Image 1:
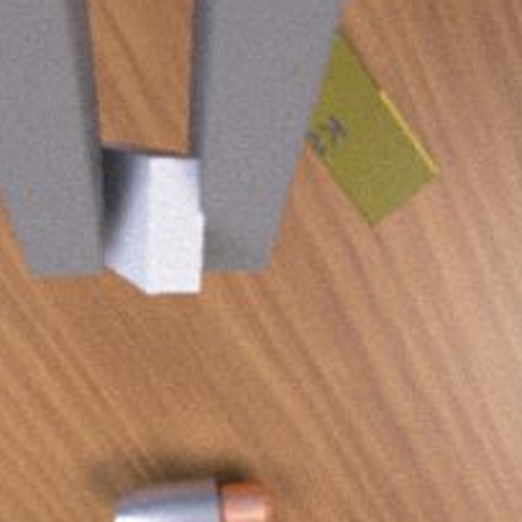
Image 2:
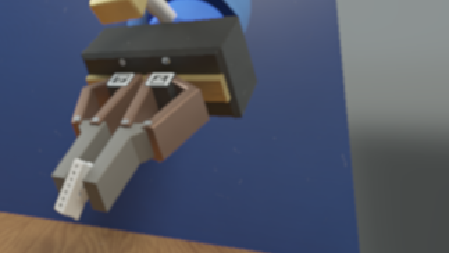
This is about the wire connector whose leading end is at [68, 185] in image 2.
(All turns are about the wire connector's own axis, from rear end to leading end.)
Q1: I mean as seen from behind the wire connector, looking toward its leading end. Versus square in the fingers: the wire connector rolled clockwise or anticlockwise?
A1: Anticlockwise

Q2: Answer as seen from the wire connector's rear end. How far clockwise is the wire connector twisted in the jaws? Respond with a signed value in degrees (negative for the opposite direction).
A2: -17

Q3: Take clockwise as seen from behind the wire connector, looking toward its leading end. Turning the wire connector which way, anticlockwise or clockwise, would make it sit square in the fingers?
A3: Clockwise

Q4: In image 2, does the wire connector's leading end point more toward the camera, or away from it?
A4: Toward
